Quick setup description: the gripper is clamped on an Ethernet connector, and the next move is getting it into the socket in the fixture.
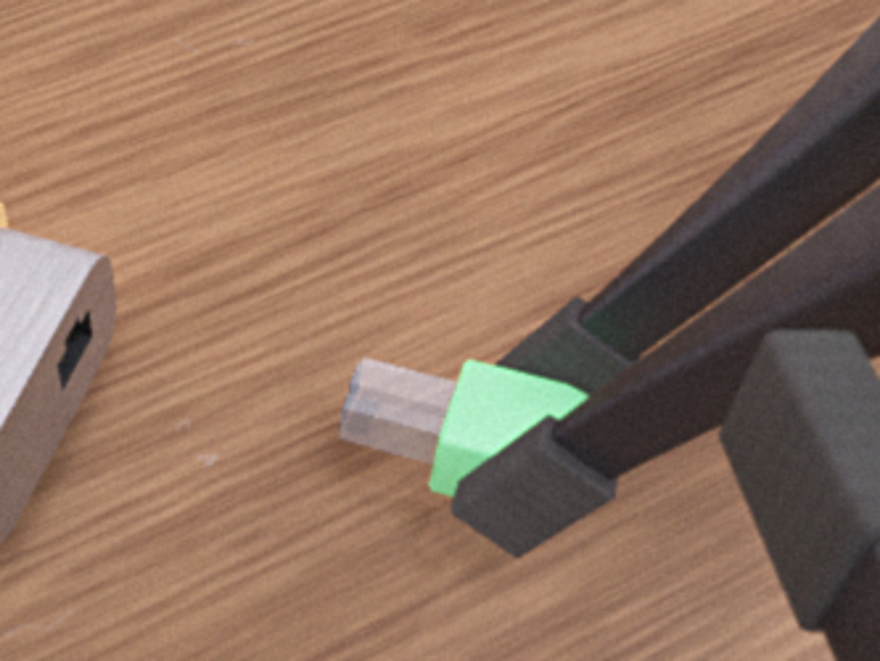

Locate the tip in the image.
(350, 397)
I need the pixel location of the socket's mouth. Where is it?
(75, 350)
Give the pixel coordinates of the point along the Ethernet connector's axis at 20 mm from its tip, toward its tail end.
(480, 432)
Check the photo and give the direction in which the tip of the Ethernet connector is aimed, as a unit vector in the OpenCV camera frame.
[-0.93, -0.26, 0.27]
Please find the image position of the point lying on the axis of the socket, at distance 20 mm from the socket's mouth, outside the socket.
(190, 384)
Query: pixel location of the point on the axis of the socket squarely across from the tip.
(340, 429)
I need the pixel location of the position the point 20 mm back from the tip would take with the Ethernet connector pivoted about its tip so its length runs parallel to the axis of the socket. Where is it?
(479, 434)
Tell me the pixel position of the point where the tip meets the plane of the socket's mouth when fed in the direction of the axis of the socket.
(85, 320)
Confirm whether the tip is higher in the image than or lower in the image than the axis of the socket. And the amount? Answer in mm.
Higher, 5 mm
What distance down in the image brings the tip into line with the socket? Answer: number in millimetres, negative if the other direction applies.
5
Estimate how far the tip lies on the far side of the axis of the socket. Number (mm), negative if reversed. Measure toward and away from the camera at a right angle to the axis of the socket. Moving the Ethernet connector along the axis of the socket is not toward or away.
1
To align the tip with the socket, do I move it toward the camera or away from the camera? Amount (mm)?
Toward, 1 mm
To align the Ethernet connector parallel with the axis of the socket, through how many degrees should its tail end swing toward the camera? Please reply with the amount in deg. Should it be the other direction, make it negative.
-2
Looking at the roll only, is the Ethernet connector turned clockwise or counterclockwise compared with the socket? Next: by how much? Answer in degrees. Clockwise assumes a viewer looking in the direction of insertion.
Clockwise, 10°
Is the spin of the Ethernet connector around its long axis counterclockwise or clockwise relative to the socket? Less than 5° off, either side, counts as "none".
Clockwise
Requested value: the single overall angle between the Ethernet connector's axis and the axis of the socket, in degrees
2°
